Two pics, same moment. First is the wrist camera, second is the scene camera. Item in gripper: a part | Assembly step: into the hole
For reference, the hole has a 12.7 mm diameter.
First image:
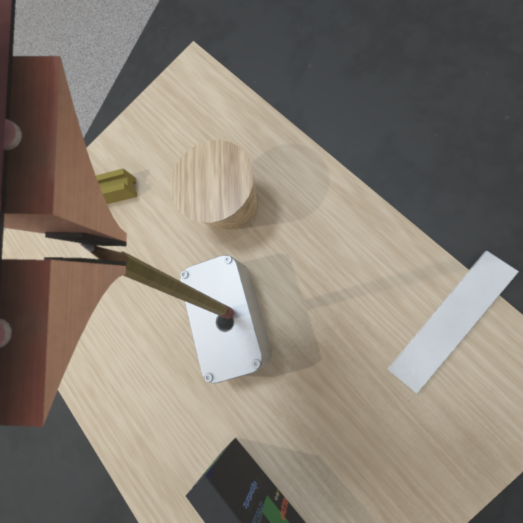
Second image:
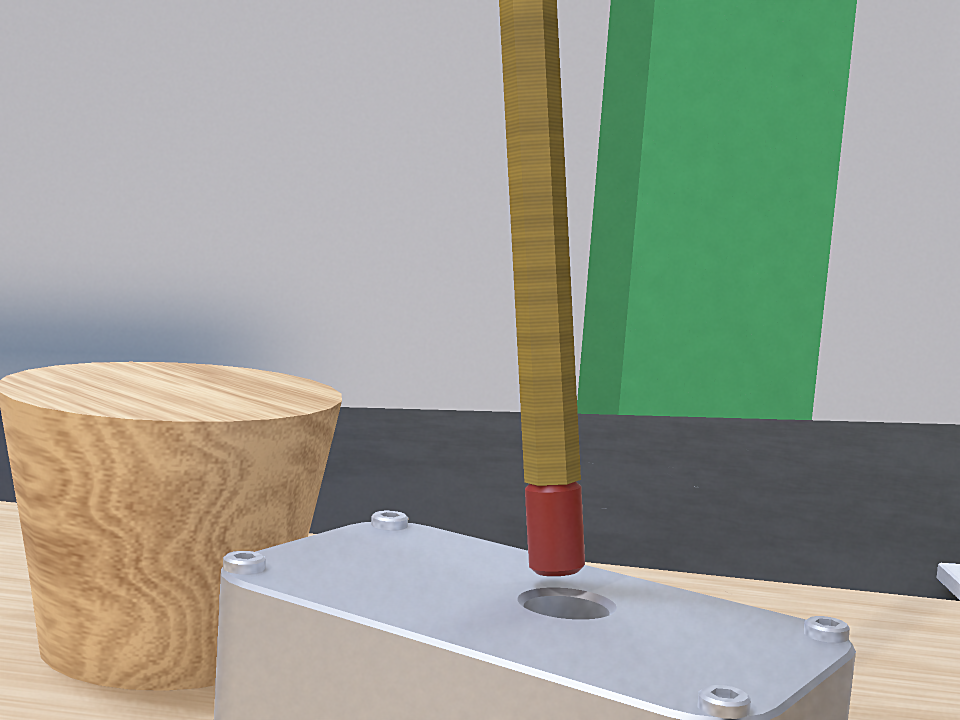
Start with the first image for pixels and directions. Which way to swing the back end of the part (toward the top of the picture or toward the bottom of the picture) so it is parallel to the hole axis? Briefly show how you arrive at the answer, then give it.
Leading end at [228, 313]
50 mm back along its center line: [199, 299]
If it were straight, that would be at [202, 311]
The difference has a component of 12.1 px toward the top of the picture
At about 1.75 px/mm, that's 12.1 / 1.75 = 6.9 mm
Its back end leans asin(6.9 / 50) = 8° that way, so its leading end points toward the bottom of the picture
=> Down
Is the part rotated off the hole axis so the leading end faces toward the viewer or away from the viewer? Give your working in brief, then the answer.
Leading end at [228, 313]
50 mm back along its center line: [199, 299]
If it were straight, that would be at [202, 311]
The difference has a component of 4.2 px away from the viewer
At about 1.62 px/mm, that's 4.2 / 1.62 = 2.6 mm
Its back end leans asin(2.6 / 50) = 3° that way, so its leading end points toward the viewer
=> Toward
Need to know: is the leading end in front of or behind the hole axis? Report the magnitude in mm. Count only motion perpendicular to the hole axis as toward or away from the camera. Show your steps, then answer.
The first image: leading end at [228, 313], hole at [225, 322]
The second image: leading end at [557, 571], hole at [567, 603]
Let g be the gap along the axis, d the offset away from the first image's camera, and s the offset downward in the first image
s ≈ -6.4 mm
In the first image it looks -2.8 mm out along the axis: 0.32 g + 0.95 d + 0.04 s = -2.8
In the second image it looks 4.5 mm out along the axis: 0.95 g - 0.21 d - 0.22 s = 4.5
Solving: g = 2.5 mm, d = -3.5 mm
=> In front, 3.5 mm
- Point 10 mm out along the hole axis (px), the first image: [220, 322]
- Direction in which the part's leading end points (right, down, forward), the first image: [0.25, 0.31, 0.92]
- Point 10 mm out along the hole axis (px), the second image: [572, 537]
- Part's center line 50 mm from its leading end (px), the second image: [540, 241]
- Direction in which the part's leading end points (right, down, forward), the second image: [0.05, 1.00, 0.07]
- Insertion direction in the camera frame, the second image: [-0.07, 0.99, 0.14]
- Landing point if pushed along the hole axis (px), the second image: [556, 587]
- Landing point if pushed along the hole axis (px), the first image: [230, 313]
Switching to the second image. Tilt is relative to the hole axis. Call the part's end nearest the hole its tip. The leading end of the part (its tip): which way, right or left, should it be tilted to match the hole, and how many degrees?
Left, 8°
